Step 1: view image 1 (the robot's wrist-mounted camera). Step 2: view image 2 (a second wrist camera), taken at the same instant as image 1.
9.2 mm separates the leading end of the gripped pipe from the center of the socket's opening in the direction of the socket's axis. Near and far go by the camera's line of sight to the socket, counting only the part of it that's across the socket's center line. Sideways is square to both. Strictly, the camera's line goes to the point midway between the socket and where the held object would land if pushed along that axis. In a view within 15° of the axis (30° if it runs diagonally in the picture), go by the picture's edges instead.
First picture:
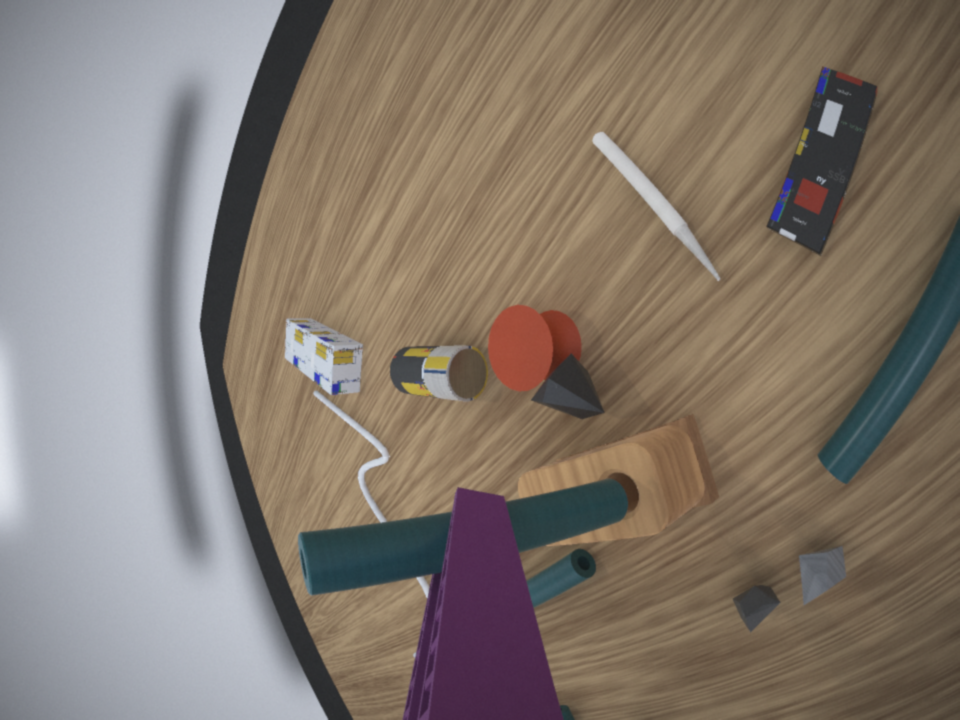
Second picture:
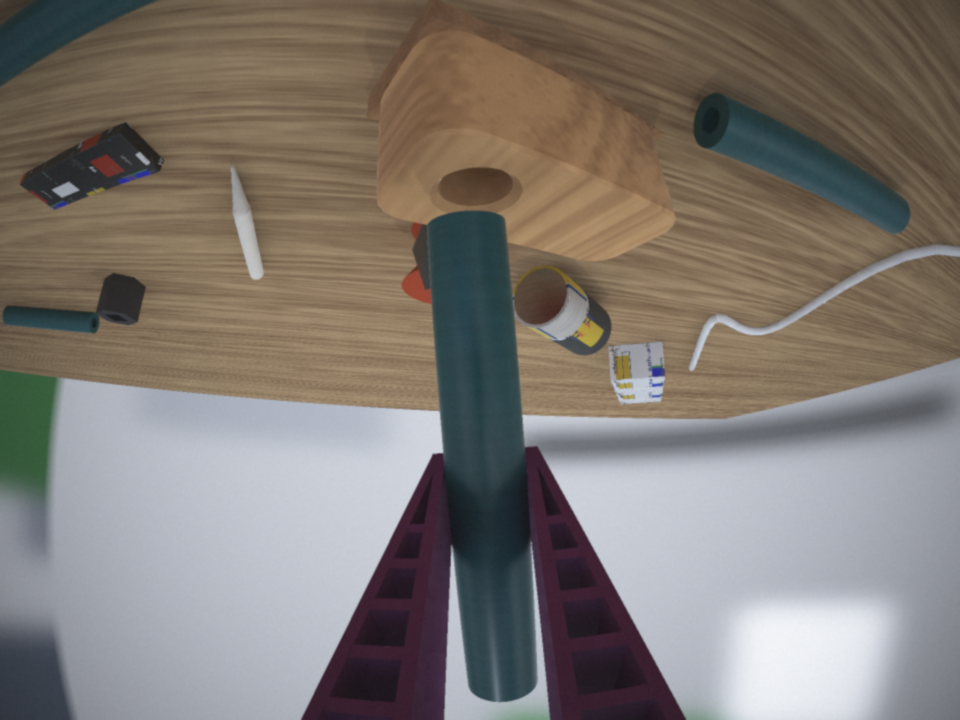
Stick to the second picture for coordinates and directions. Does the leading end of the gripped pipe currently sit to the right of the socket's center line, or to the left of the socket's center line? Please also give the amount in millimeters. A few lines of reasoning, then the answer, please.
Tip at [466, 224], socket at [476, 193]
Gap along the axis ≈ 9.2 mm
Pushed straight in, it lands at [463, 190]
Its miss has a component of 12.3 px to the left
Scale that way ≈ 4.29 px/mm
Offset = 12.3 / 4.29 = 2.9 mm
Answer: 2.9 mm left
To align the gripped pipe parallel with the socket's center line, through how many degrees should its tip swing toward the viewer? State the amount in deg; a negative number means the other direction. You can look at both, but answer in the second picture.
-9
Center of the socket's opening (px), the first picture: [617, 494]
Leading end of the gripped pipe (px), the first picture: [610, 500]
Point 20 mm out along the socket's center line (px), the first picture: [586, 511]
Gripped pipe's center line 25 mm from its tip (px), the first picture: [561, 514]
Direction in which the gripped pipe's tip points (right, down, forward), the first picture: [0.87, -0.01, 0.50]
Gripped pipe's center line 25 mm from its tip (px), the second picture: [474, 335]
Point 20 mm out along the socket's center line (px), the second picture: [482, 270]
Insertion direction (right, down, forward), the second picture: [-0.07, -0.98, 0.20]
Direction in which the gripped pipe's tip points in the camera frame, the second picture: [-0.08, -1.00, 0.04]
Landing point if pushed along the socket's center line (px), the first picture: [624, 493]
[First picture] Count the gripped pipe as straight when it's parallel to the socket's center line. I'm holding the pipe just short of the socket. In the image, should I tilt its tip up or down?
Up
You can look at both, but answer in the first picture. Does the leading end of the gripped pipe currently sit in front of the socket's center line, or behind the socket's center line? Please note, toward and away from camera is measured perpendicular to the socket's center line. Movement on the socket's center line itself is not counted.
In front
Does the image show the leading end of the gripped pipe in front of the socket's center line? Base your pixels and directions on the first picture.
Yes
